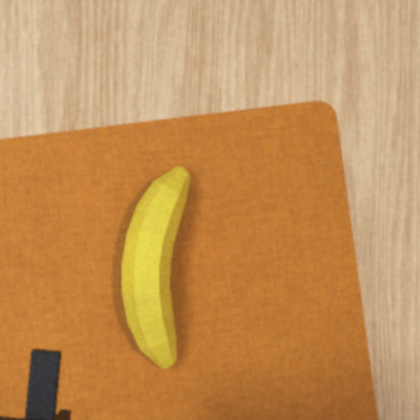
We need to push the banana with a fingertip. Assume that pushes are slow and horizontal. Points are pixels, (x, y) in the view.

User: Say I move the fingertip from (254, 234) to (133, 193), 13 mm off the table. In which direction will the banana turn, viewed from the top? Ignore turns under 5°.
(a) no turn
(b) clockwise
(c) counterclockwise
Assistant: c
